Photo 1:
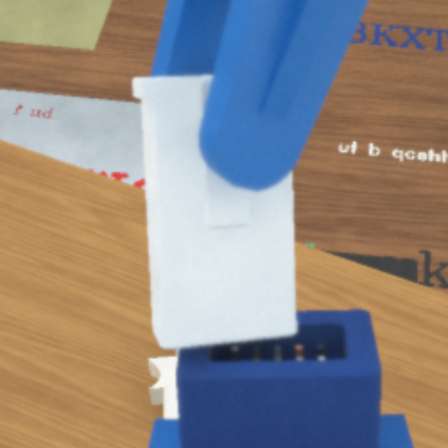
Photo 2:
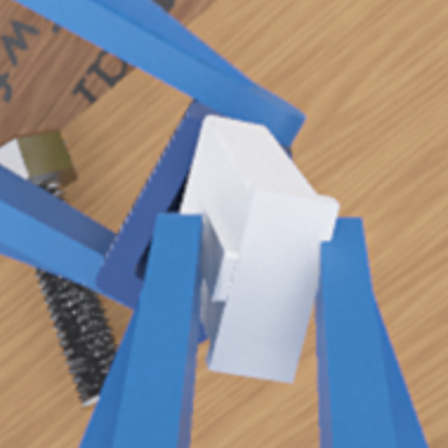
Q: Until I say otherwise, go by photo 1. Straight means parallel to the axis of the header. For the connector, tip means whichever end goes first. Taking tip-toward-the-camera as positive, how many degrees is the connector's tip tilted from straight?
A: 13 degrees

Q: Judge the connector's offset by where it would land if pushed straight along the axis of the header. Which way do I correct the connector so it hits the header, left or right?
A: right

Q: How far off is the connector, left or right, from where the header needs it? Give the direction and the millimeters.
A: 6.1 mm left
